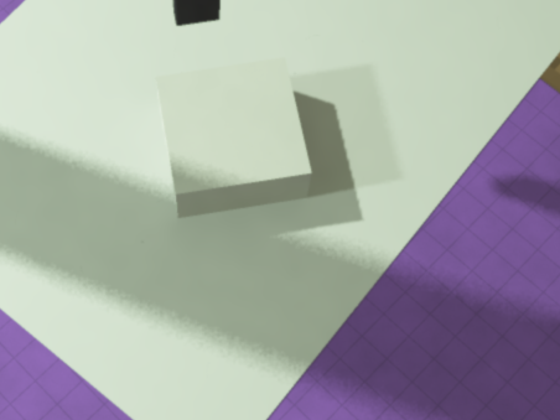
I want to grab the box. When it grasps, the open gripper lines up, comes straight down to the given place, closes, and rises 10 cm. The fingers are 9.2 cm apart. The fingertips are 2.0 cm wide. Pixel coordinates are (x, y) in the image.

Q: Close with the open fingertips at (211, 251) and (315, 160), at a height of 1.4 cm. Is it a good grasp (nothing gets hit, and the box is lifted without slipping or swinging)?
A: No.
